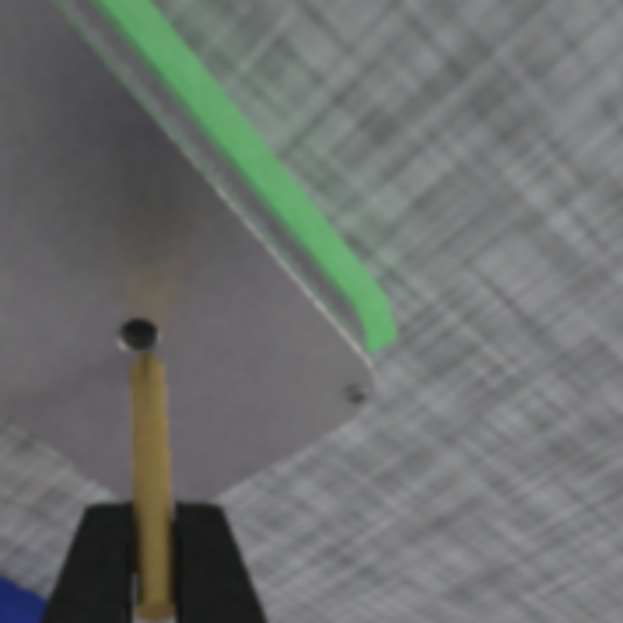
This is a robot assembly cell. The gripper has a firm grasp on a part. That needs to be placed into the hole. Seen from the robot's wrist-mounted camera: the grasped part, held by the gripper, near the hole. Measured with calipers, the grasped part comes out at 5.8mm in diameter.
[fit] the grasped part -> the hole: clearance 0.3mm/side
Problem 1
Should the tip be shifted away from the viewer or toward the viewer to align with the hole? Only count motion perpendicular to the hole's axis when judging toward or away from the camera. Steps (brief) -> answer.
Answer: Tip at [146, 356], hole at [138, 336]
Gap along the axis ≈ 0.3 mm
Pushed straight in, it lands at [146, 355]
Its miss has a component of 19.2 px away from the viewer
Scale that way ≈ 4.83 px/mm
Offset = 19.2 / 4.83 = 4.0 mm
So: Toward

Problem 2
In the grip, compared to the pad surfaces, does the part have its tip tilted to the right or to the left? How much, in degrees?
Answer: Left, 2°

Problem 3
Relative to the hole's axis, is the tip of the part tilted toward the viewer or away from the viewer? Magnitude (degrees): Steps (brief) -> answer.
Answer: If it were straight, the part would be seen about 38° from end-on
It's seen about 44° from end-on
Its rear end leans 44 - 38 = 6° away from the viewer, so its tip points toward the viewer
So: Toward, 6°

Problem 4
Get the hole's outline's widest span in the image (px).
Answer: 38 px

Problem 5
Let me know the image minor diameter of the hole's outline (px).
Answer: 31 px
